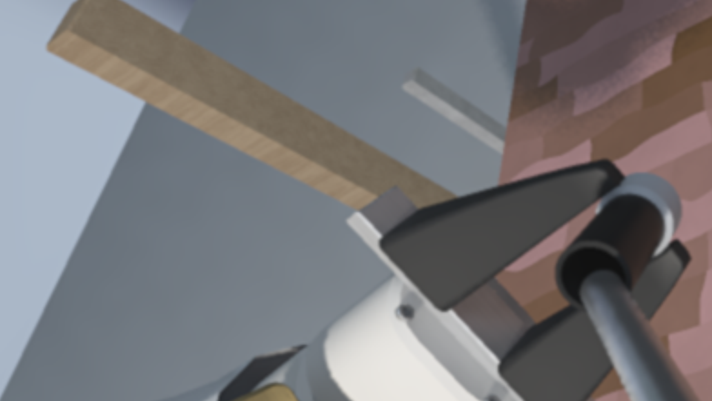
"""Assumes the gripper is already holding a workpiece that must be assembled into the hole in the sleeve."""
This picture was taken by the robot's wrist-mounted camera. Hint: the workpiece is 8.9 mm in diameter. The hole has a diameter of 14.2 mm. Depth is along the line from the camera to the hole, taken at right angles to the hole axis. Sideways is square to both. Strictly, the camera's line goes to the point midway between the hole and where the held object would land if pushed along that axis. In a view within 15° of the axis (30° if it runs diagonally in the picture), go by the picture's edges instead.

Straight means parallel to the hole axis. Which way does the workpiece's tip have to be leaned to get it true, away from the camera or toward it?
Toward

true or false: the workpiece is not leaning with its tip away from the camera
false

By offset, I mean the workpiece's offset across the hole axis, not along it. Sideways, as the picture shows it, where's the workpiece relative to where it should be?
Too far right

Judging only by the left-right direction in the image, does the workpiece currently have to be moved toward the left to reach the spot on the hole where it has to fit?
Yes

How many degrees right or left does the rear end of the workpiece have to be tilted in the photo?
19° left.
